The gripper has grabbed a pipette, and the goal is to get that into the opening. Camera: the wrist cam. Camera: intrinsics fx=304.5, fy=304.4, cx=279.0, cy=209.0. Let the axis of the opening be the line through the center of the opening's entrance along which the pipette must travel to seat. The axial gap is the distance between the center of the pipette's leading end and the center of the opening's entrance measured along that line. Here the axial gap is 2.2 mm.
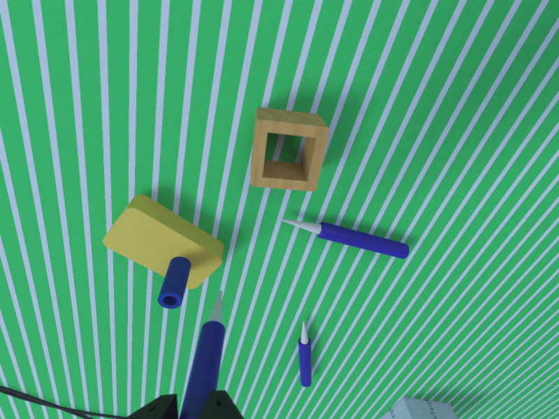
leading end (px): (220, 291)
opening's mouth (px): (170, 300)
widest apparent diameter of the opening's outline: 14 px
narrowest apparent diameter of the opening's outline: 9 px
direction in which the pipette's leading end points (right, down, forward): [-0.05, -0.39, 0.92]
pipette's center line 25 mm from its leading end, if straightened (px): (214, 345)
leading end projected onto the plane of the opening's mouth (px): (221, 287)
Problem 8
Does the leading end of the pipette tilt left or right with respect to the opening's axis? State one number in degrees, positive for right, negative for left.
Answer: 4
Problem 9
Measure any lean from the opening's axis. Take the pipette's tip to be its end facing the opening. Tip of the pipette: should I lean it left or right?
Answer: Left.
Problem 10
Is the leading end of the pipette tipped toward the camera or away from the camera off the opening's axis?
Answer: away
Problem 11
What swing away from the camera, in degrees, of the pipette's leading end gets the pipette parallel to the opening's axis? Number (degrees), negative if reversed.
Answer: -9
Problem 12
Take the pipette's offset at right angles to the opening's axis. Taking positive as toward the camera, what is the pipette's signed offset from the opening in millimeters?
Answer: +12 mm
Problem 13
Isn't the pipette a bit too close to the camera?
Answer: Yes
